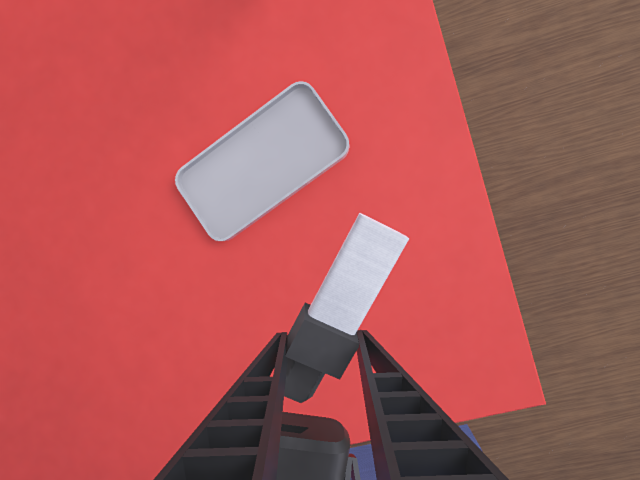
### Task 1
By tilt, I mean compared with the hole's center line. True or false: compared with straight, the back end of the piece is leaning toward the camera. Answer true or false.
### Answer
true

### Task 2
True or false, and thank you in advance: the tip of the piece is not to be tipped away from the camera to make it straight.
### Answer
True

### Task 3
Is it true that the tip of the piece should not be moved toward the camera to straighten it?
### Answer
No

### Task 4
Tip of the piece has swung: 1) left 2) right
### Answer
1

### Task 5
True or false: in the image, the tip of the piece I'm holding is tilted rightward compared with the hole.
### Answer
False

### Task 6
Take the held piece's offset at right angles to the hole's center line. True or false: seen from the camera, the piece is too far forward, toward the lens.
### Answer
False
